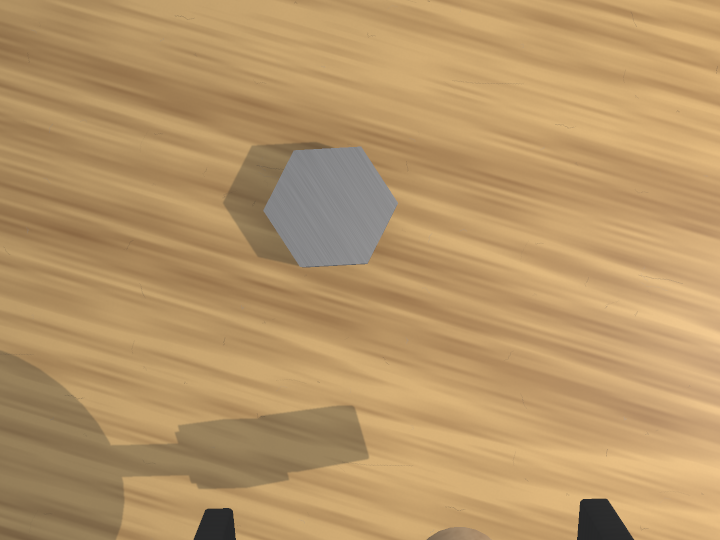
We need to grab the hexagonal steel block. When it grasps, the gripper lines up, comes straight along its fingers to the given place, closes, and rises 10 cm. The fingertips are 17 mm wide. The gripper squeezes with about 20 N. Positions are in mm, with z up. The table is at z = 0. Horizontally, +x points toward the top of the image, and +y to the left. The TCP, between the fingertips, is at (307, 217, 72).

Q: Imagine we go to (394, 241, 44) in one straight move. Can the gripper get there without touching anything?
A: Yes
